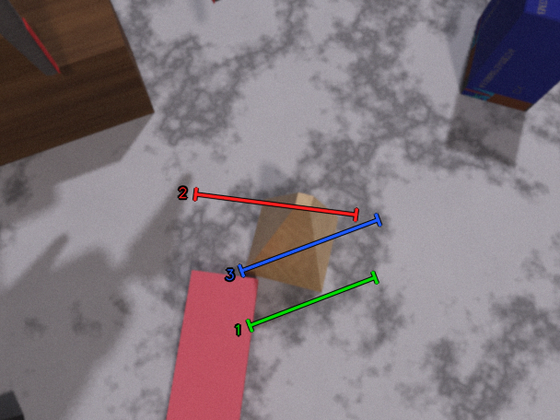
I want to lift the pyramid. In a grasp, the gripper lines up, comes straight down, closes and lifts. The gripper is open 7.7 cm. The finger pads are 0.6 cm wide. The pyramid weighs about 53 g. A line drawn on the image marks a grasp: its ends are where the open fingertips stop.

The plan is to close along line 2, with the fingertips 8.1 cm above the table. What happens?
It's held firmly, and lifts cleanly.
